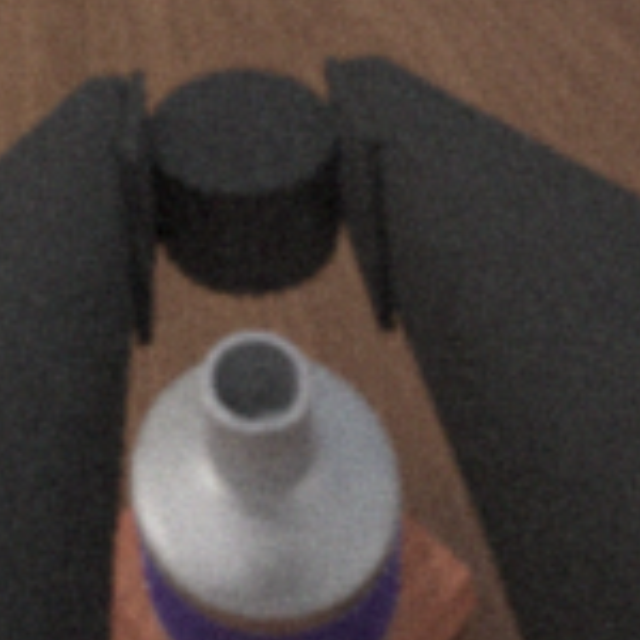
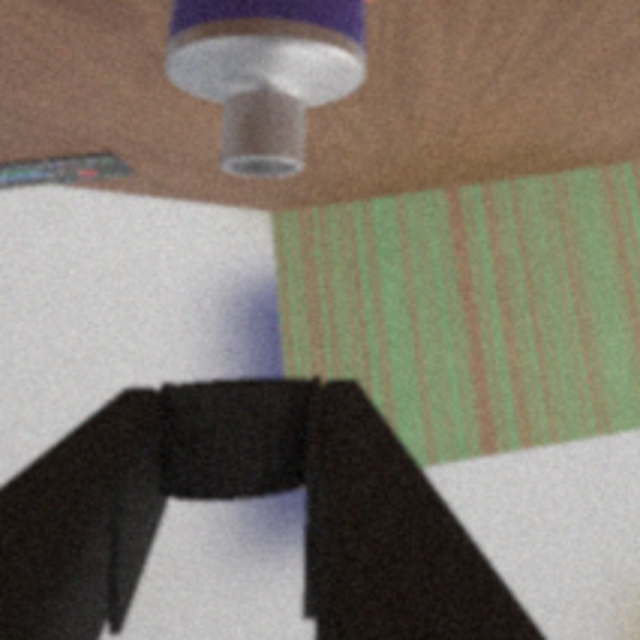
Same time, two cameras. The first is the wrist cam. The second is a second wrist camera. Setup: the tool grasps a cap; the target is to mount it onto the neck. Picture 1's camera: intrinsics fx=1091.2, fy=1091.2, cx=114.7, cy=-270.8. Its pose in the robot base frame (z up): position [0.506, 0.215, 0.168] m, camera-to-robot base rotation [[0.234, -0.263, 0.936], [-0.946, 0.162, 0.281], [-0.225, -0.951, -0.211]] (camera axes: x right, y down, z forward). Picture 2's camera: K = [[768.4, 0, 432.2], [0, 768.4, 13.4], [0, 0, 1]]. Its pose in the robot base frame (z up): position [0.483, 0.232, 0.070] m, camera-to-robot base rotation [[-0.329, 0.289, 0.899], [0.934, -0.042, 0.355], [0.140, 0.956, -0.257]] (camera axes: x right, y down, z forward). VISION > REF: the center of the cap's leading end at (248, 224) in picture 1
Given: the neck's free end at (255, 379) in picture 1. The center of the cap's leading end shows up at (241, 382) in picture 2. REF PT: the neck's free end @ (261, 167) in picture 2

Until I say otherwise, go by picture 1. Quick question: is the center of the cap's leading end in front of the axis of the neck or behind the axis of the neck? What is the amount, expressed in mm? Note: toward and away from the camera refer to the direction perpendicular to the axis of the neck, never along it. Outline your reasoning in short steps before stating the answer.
Picture 1: leading end at (248, 224), neck at (255, 379)
Picture 2: leading end at (241, 382), neck at (261, 167)
Let g be the gap along the axis, d the offset away from picture 1's camera, and s the offset to the right in picture 1
s ≈ 0.6 mm
In picture 1 it looks 14.5 mm out along the axis: 0.61 g + 0.79 d = 14.5
In picture 2 it looks 30.2 mm out along the axis: 0.97 g + 0.23 d + 0.01 s = 30.2
Solving: g = 32.8 mm, d = -7.0 mm
Final answer: In front, 7.0 mm
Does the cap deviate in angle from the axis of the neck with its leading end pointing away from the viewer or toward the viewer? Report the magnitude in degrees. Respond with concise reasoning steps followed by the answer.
If it were straight, the cap would be seen about 44° from end-on
It's seen about 47° from end-on
Its rear end leans 47 - 44 = 3° away from the viewer, so its leading end points toward the viewer
Final answer: Toward, 3 deg
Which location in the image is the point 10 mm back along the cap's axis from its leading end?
(242, 148)
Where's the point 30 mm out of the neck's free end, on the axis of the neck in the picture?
(240, 195)
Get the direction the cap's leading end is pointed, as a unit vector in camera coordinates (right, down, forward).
[0.10, 0.94, 0.31]
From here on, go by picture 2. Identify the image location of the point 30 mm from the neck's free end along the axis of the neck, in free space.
(249, 362)
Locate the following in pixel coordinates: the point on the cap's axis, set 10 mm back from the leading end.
(237, 461)
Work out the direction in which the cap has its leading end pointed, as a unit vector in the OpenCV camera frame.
[-0.02, -0.93, 0.37]
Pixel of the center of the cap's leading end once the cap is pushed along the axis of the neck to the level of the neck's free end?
(255, 158)
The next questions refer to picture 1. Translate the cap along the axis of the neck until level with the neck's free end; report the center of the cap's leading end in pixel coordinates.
(264, 430)
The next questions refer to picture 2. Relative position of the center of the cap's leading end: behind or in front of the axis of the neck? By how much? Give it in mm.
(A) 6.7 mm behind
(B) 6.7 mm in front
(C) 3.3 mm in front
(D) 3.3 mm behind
B
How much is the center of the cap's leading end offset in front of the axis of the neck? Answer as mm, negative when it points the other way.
6.7
